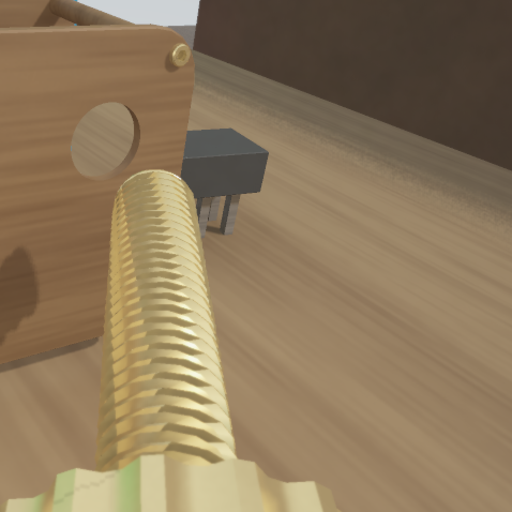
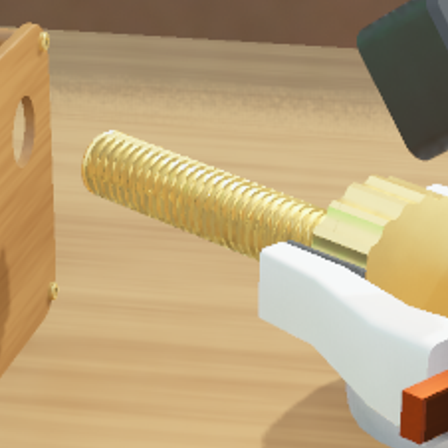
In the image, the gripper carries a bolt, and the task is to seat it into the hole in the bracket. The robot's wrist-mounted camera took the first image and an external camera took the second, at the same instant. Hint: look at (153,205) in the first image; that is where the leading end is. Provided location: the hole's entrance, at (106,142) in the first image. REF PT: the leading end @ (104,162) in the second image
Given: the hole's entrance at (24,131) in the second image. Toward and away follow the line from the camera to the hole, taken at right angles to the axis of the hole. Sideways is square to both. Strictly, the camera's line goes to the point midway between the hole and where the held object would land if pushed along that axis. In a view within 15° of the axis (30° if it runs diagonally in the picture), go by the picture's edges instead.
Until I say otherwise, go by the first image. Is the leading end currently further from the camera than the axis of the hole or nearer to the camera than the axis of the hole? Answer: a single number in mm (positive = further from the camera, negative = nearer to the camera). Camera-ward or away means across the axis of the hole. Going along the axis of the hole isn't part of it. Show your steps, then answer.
The first image: leading end at (153,205), hole at (106,142)
The second image: leading end at (104,162), hole at (24,131)
Let g be the gap along the axis, d the offset away from the first image's camera, and s the offset downward in the first image
s ≈ 4.8 mm
In the first image it looks 14.1 mm out along the axis: 0.59 g + 0.81 d - 0.02 s = 14.1
In the second image it looks 19.0 mm out along the axis: 0.96 g + 0.28 d - 0.08 s = 19.0
Solving: g = 19.1 mm, d = 3.6 mm
=> 3.6

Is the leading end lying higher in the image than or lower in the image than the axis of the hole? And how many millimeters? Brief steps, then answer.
Leading end at (153,205), hole at (106,142)
Gap along the axis ≈ 19.2 mm
Pushed straight in, it lands at (104,169)
Its miss has a component of 23.2 px toward the bottom of the picture
Scale that way ≈ 4.81 px/mm
Offset = 23.2 / 4.81 = 4.8 mm
=> Lower, 4.8 mm

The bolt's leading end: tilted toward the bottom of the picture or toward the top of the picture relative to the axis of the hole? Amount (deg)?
Up, 19°

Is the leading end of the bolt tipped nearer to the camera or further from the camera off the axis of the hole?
Further

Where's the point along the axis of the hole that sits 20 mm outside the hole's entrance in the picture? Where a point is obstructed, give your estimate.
(159,178)

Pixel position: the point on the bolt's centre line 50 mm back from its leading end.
(161,376)

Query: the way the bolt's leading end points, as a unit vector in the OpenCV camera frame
[0.04, -0.58, 0.82]

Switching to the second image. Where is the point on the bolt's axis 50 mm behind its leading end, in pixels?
(258,222)

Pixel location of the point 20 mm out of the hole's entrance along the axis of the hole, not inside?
(107,138)

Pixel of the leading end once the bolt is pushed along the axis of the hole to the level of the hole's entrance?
(25,156)

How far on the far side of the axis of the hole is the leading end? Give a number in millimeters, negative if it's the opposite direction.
2.1

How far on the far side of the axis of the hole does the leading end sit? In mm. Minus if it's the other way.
2.1
